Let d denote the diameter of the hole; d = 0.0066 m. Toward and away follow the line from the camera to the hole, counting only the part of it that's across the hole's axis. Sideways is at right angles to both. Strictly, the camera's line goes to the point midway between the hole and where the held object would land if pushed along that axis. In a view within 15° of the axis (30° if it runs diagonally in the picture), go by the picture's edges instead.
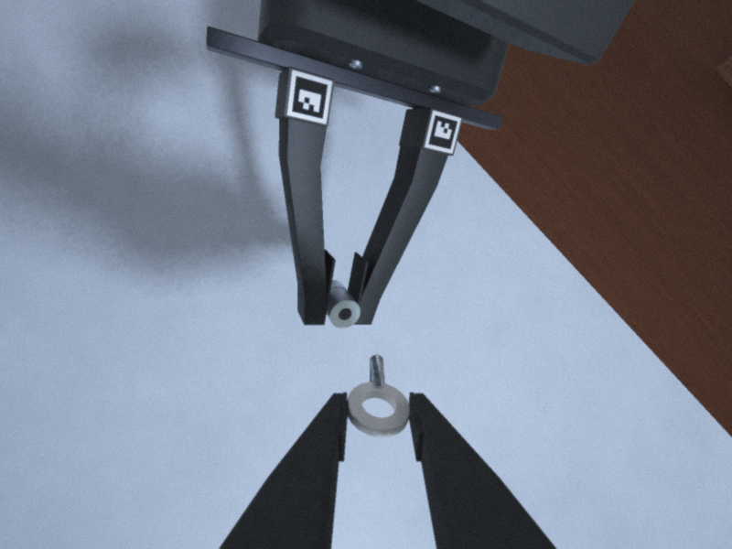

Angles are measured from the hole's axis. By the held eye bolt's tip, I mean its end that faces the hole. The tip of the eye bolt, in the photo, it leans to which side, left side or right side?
right
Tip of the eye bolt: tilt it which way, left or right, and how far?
19° to the left
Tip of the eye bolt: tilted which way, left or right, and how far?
19° to the right
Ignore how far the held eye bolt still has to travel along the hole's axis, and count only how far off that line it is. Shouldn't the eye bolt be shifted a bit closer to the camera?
Yes
